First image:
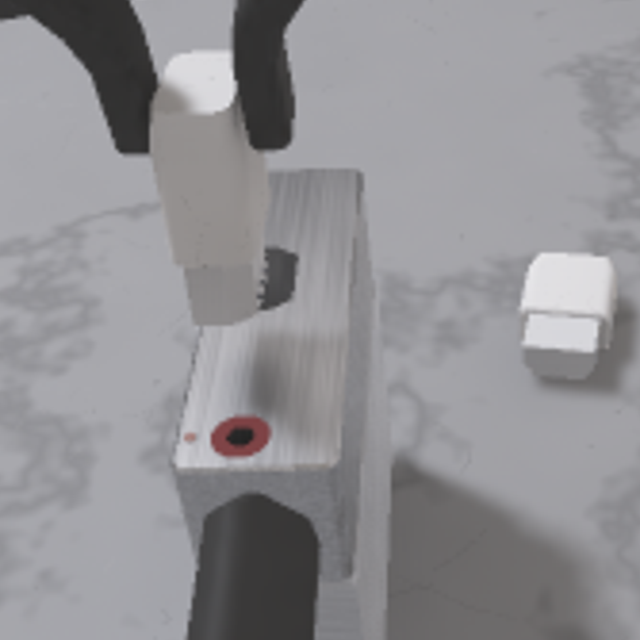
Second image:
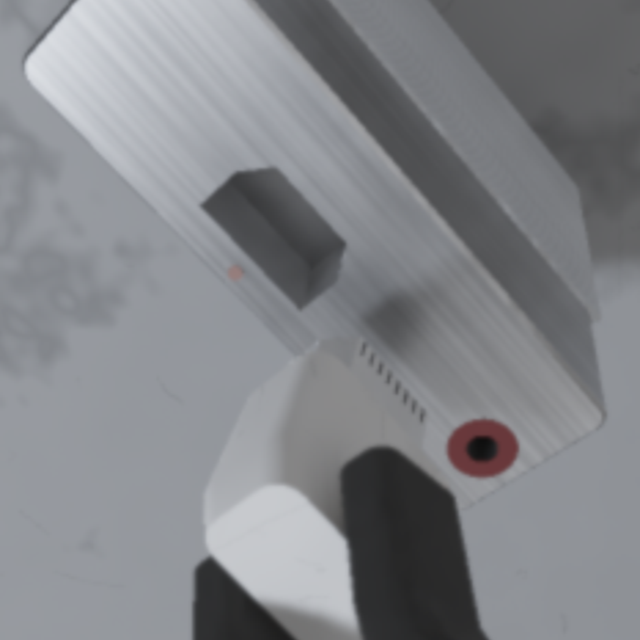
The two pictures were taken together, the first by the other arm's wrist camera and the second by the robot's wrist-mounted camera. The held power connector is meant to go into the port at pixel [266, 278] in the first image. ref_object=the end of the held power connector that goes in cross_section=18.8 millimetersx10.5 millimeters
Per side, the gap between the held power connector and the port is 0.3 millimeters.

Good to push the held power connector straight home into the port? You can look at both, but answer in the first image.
No. Swing the held power connector's tail end 4° to the near side, pivoting on its tip. Move the held power connector 6.4 mm right and 19.1 mm to the far side. Then slide it straight in.
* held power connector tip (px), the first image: (233, 294)
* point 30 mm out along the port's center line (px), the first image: (244, 143)
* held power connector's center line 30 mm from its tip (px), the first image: (208, 137)
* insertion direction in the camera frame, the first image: [0.04, 0.76, 0.65]
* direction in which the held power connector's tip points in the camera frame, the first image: [0.04, 0.81, 0.58]
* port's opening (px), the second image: (281, 233)
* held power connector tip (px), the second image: (362, 397)
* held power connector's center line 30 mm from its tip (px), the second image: (325, 527)
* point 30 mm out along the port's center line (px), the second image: (242, 345)
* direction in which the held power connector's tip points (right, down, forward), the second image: [0.23, -0.54, 0.81]
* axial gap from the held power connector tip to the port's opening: 12.4 mm
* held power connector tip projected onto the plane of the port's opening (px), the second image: (370, 350)
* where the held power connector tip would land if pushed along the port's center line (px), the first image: (243, 348)

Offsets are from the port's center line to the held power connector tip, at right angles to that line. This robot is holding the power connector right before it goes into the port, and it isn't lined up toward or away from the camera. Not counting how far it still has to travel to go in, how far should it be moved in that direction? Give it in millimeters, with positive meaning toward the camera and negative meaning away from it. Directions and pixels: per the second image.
+13.5 mm
